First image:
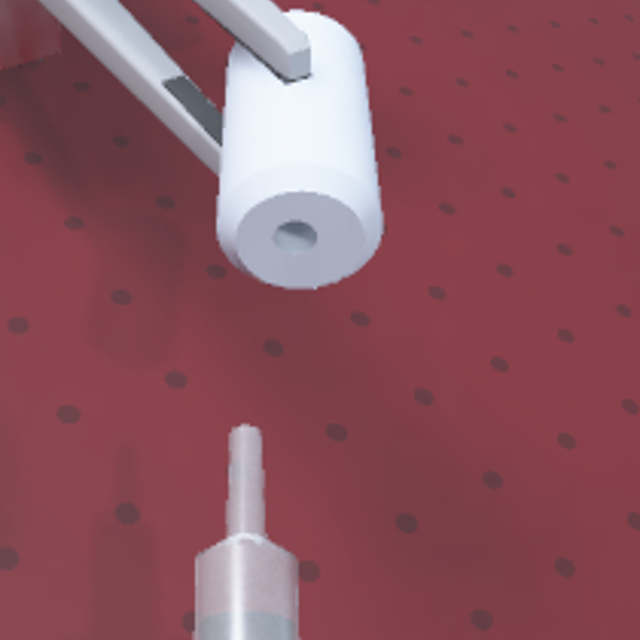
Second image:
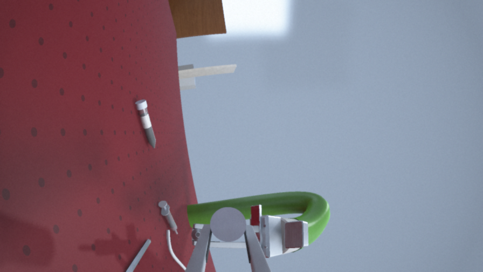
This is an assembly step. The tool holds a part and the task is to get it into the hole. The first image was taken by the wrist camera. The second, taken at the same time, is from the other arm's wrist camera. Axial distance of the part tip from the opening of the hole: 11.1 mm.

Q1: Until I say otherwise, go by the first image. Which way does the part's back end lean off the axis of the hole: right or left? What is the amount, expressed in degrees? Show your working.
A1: Tip at (245, 433)
20 mm back along its center line: (246, 569)
If it were straight, that would be at (244, 558)
The difference has a component of 1.5 px right
At about 7.95 px/mm, that's 1.5 / 7.95 = 0.2 mm
Its back end leans asin(0.2 / 20) = 1° that way, so its tip points left
=> 1° right

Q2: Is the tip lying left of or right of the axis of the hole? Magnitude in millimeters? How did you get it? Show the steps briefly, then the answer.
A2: Tip at (245, 433), hole at (295, 237)
Gap along the axis ≈ 11.1 mm
Pushed straight in, it lands at (247, 372)
Its miss has a component of 47.6 px left
Scale that way ≈ 7.42 px/mm
Offset = 47.6 / 7.42 = 6.4 mm
=> 6.4 mm left

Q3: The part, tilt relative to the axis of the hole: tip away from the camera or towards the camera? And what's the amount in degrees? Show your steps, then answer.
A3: If it were straight, the part would be seen about 52° from end-on
It's seen about 61° from end-on
Its back end leans 61 - 52 = 9° away from the camera, so its tip points towards the camera
=> 9° towards

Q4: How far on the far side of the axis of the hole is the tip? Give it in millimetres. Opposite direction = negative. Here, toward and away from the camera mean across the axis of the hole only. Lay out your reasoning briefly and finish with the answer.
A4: Tip at (245, 433), hole at (295, 237)
Gap along the axis ≈ 11.1 mm
Pushed straight in, it lands at (247, 372)
Its miss has a component of 134.3 px away from the camera
Scale that way ≈ 5.21 px/mm
Offset = 134.3 / 5.21 = 25.8 mm
=> 25.8

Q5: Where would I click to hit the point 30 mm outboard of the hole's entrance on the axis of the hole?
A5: (299, 425)

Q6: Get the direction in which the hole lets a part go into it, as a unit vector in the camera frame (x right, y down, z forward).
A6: [-0.04, -0.67, 0.74]

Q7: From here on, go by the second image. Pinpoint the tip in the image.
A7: (198, 234)

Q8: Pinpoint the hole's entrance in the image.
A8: (228, 229)

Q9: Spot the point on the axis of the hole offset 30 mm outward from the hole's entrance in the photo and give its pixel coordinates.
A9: (228, 230)

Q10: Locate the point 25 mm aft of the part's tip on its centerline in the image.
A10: (198, 234)

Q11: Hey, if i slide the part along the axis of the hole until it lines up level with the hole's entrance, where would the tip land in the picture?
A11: (196, 234)

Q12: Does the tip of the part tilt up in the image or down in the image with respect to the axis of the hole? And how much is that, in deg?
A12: 1° down
